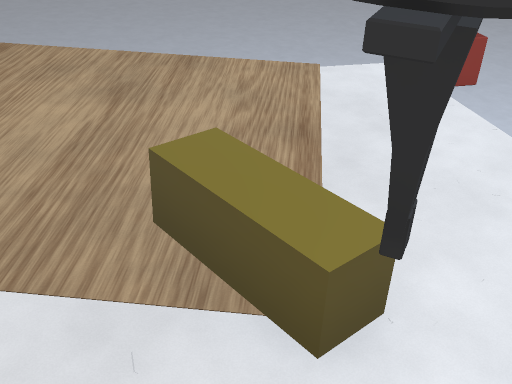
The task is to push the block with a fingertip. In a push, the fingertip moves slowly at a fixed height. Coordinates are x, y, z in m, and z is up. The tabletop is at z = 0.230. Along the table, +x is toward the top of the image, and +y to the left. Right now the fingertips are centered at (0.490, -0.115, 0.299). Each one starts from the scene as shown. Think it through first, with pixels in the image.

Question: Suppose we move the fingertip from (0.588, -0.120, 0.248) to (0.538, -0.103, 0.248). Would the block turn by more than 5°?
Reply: Center of mass: (259, 225)
Path: (346, 211) to (322, 274)
Looking along the push, its line passes 0.035 m left of the center of mass.
Pushing on the left turns it clockwise.
Answer: Yes

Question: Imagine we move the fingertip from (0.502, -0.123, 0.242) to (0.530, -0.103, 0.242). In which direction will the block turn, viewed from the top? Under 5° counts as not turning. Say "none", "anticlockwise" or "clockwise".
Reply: Center of mass: (259, 225)
Path: (382, 347) to (323, 297)
Looking along the push, its line passes 0.001 m right of the center of mass.
That leaves almost no lever to turn it.
Answer: none

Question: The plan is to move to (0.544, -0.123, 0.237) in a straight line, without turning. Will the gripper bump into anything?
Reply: Path of the gripper's tip: (393, 247) to (362, 285)
Height above the table: 0.069 m to 0.007 m
After 0.040 m, a finger hits the block at (373, 246).
Answer: Yes

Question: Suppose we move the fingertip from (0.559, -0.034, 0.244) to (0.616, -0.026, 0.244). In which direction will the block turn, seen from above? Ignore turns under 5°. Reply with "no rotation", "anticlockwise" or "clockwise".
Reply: Center of mass: (259, 225)
Path: (167, 246) to (167, 184)
Looking along the push, its line passes 0.043 m left of the center of mass.
Pushing on the left turns it clockwise.
Answer: clockwise

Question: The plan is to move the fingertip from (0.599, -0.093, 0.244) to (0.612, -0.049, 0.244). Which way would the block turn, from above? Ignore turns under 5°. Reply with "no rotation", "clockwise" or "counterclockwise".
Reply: Center of mass: (259, 225)
Path: (290, 205) to (207, 190)
Looking along the push, its line passes 0.036 m right of the center of mass.
Pushing on the right turns it counterclockwise.
Answer: counterclockwise

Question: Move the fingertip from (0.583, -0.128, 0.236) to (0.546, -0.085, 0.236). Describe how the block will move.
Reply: Center of mass: (259, 225)
Path: (360, 237) to (277, 283)
Looking along the push, its line passes 0.022 m left of the center of mass.
Pushing on the left turns it clockwise.
Answer: It slides, and turns clockwise by about 35° (seen from above).

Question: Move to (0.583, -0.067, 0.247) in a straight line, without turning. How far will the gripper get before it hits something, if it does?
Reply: Path of the gripper's tip: (393, 247) to (239, 216)
Height above the table: 0.069 m to 0.017 m
After 0.056 m, a finger hits the block at (309, 229).
Answer: About 0.056 m
